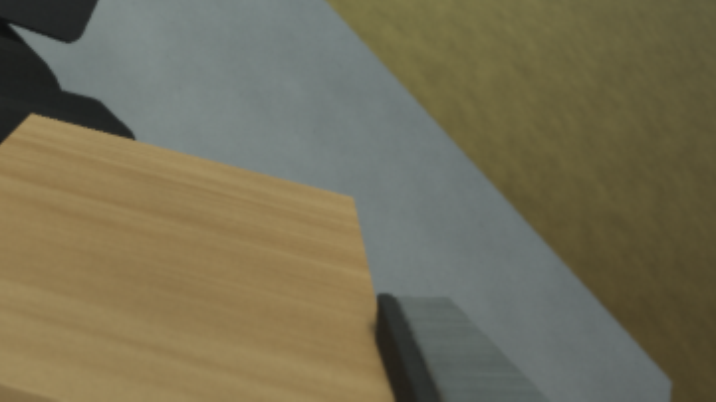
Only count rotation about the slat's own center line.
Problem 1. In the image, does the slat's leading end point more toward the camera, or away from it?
away
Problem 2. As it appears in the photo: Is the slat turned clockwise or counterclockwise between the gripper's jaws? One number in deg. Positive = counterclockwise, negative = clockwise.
-11
